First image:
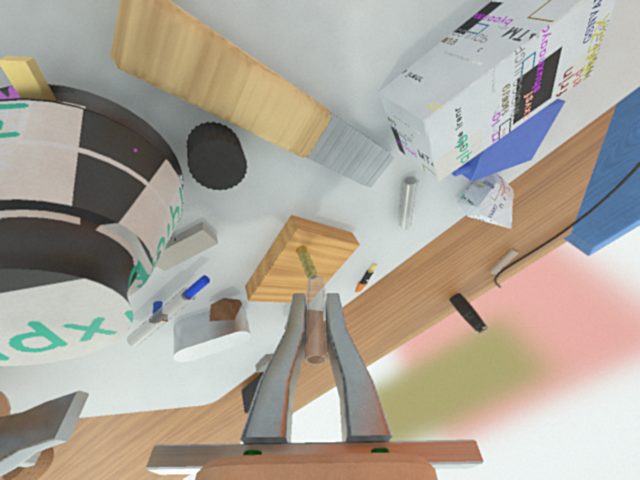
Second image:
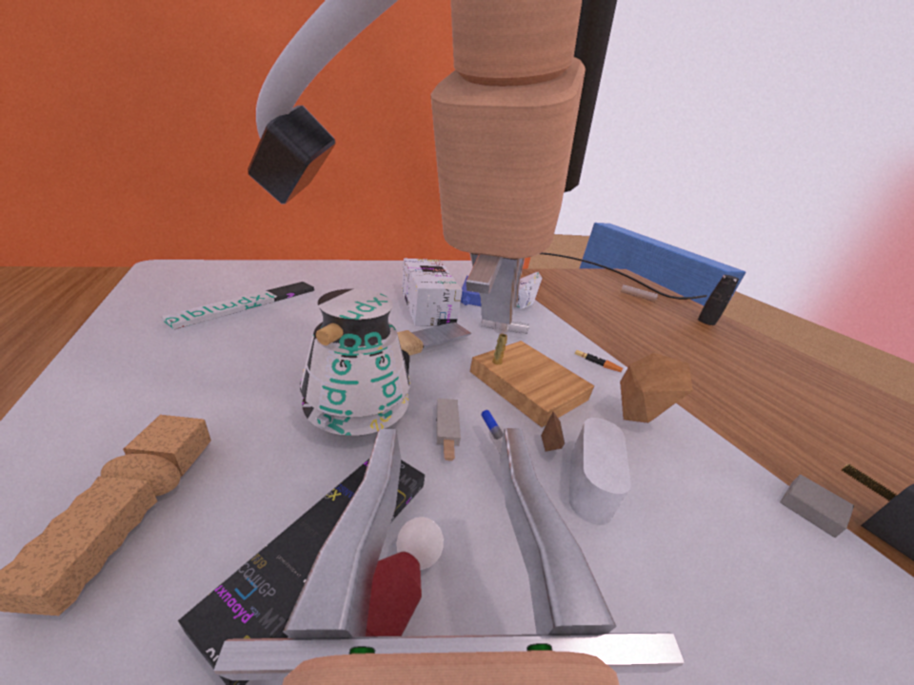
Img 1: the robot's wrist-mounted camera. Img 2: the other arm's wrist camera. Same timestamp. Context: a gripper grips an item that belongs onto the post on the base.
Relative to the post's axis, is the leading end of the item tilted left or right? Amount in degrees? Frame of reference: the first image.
Right, 18 degrees
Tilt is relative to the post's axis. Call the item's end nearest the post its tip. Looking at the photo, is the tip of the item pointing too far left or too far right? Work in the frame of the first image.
It's pointing too far right.
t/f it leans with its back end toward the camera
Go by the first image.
true
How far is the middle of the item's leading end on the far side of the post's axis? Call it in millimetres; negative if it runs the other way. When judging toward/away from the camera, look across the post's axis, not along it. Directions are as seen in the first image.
-2.6
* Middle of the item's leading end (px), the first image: (315,280)
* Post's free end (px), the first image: (313,277)
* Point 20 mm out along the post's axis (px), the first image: (326,307)
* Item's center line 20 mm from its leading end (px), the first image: (316,312)
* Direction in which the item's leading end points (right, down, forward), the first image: [-0.01, -0.66, 0.75]
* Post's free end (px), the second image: (503,335)
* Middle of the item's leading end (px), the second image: (500,328)
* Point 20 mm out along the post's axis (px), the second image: (509,308)
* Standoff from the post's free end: 4.5 mm
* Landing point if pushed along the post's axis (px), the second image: (499,334)
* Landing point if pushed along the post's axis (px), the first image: (313,274)
